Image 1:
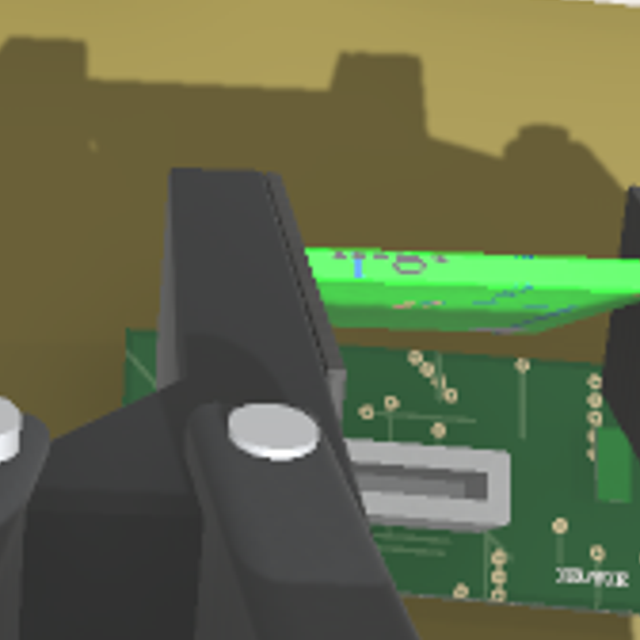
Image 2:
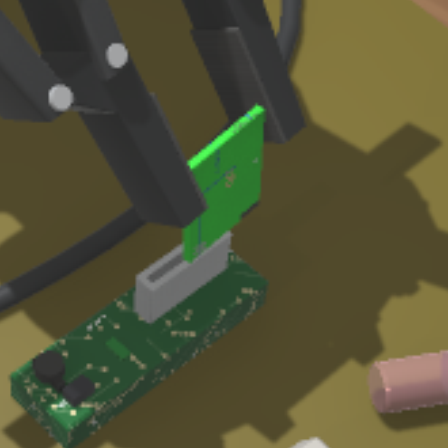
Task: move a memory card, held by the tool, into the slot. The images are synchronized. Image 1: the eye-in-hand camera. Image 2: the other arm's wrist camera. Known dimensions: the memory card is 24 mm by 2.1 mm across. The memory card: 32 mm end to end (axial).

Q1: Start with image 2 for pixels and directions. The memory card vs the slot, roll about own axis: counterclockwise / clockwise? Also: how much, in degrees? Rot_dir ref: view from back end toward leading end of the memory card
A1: counterclockwise, 3 deg
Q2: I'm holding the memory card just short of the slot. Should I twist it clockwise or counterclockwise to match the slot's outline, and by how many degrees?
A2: Clockwise, 3 degrees.
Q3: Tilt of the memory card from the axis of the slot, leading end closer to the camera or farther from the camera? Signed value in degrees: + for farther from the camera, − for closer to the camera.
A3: 2
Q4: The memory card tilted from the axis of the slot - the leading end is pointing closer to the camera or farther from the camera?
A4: farther
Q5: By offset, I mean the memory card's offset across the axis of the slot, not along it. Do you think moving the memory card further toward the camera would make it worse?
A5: Yes
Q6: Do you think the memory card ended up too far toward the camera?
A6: Yes
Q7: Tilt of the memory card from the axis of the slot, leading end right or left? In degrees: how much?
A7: right, 5 deg
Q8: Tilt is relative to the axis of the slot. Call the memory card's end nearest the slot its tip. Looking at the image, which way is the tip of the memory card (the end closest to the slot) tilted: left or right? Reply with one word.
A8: right
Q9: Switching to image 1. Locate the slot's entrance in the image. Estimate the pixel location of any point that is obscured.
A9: [345, 475]
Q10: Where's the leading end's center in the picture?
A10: [381, 315]
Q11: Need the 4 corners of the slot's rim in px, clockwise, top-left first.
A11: [205, 449], [487, 472], [487, 501], [204, 478]
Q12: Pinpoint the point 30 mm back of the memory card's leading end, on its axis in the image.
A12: [473, 273]
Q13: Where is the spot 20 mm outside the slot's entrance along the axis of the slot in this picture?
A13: [371, 456]
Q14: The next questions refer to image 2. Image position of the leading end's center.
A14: [221, 231]
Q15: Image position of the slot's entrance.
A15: [184, 255]
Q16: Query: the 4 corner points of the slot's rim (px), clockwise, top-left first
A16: [146, 277], [215, 227], [222, 233], [152, 283]
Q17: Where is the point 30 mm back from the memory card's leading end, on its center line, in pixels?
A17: [223, 144]
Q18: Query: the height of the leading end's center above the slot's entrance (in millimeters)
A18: 19.7 mm
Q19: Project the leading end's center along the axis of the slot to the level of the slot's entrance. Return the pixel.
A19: [213, 282]
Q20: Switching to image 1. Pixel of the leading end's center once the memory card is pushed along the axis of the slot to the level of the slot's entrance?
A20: [355, 347]
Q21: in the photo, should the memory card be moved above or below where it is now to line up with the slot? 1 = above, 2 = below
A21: 2
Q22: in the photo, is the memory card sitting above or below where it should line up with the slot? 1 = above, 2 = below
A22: 1
